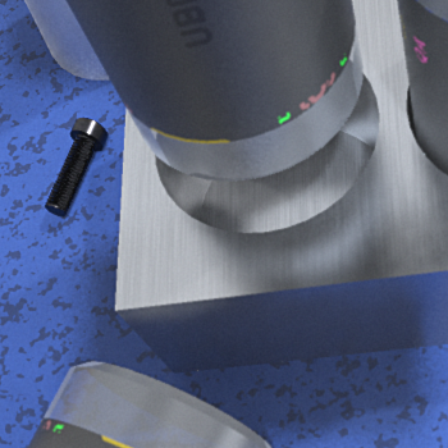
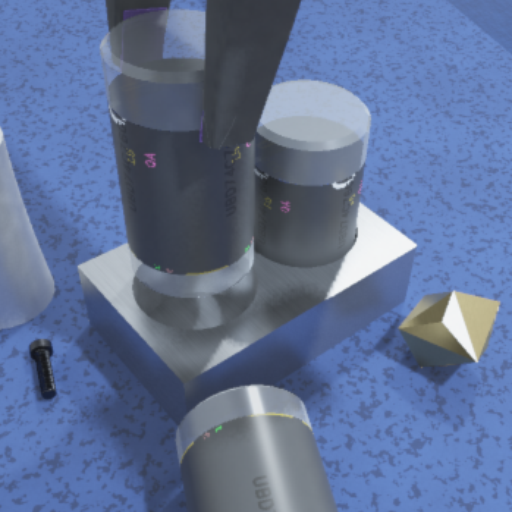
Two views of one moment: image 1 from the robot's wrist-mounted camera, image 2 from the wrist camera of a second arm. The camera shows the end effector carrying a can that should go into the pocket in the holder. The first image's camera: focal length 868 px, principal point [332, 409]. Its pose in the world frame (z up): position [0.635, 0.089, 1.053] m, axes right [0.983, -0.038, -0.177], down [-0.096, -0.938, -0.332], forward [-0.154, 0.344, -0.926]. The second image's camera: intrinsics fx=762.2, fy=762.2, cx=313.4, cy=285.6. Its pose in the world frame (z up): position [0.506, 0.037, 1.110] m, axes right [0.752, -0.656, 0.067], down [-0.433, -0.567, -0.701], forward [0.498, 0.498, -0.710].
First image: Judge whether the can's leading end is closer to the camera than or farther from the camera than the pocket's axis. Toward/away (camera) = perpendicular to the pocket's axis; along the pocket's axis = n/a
Farther
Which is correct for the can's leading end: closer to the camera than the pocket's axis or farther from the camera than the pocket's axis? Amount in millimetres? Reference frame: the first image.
0.7 mm farther
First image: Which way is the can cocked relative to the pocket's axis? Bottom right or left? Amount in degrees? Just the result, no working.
1.5° left
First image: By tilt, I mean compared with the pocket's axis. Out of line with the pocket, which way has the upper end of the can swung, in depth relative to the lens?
Away from the lens
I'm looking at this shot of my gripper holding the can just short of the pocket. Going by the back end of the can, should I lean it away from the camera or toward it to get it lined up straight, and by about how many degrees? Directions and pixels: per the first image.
Toward the camera, 1.5°
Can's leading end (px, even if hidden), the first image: [249, 91]
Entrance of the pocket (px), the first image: [264, 131]
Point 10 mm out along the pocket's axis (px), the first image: [250, 94]
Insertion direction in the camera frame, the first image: [0.18, 0.33, 0.93]
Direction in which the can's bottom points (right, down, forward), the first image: [0.16, 0.36, 0.92]
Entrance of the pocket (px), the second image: [195, 282]
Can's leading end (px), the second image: [193, 260]
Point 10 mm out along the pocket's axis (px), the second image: [194, 261]
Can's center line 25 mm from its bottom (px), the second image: [188, 198]
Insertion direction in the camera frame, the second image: [-0.07, 0.70, 0.71]
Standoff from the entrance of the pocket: 10.0 mm
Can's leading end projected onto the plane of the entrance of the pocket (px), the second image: [194, 281]
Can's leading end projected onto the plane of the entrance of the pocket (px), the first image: [264, 128]
